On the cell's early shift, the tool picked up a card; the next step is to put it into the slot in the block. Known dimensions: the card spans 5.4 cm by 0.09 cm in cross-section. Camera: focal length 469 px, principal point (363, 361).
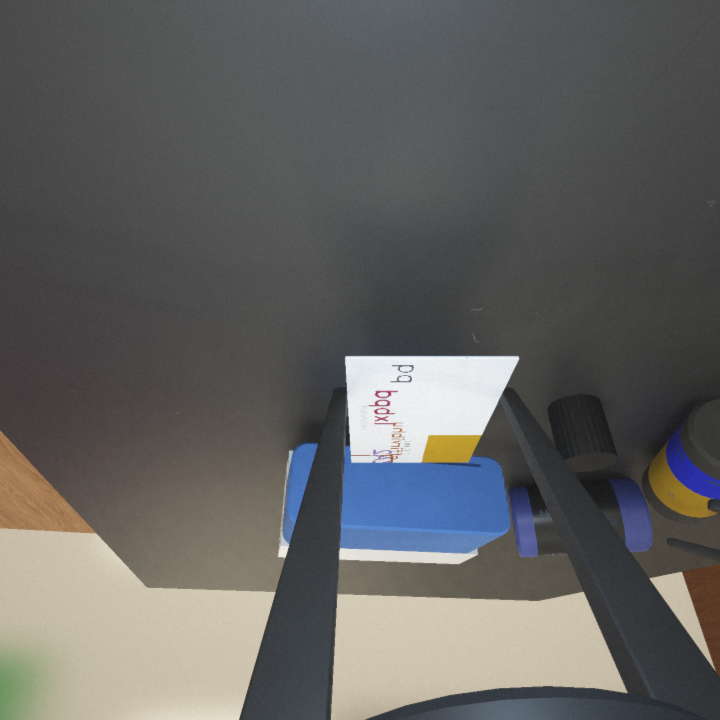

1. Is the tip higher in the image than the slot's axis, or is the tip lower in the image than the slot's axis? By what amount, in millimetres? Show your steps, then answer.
Tip at (409, 461), slot at (434, 462)
Gap along the axis ≈ 33.7 mm
Pushed straight in, it lands at (391, 484)
Its miss has a component of 25.8 px toward the bottom of the picture
Scale that way ≈ 1.81 px/mm
Offset = 25.8 / 1.81 = 14.3 mm
Answer: 14.3 mm lower

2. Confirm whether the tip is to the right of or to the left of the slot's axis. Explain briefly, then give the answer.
Tip at (409, 461), slot at (434, 462)
Gap along the axis ≈ 33.7 mm
Pushed straight in, it lands at (391, 484)
Its miss has a component of 44.1 px left
Scale that way ≈ 1.81 px/mm
Offset = 44.1 / 1.81 = 24.4 mm
Answer: left

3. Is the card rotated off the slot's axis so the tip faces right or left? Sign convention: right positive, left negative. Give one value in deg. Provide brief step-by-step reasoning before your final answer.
Tip at (409, 461)
50 mm back along its center line: (420, 411)
If it were straight, that would be at (446, 414)
The difference has a component of 25.0 px left
At about 2.56 px/mm, that's 25.0 / 2.56 = 9.8 mm
Its tail end leans asin(9.8 / 50) = 11° that way, so its tip points right
Answer: 11

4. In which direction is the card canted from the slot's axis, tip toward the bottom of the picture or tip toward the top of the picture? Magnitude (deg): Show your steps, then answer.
Tip at (409, 461)
50 mm back along its center line: (420, 411)
If it were straight, that would be at (446, 414)
The difference has a component of 1.6 px toward the top of the picture
At about 2.4 px/mm, that's 1.6 / 2.4 = 0.7 mm
Its tail end leans asin(0.7 / 50) = 1° that way, so its tip points toward the bottom of the picture
Answer: 1 deg down
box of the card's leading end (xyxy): [354, 460, 465, 462]
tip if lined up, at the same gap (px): (456, 437)
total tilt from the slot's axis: 11 deg
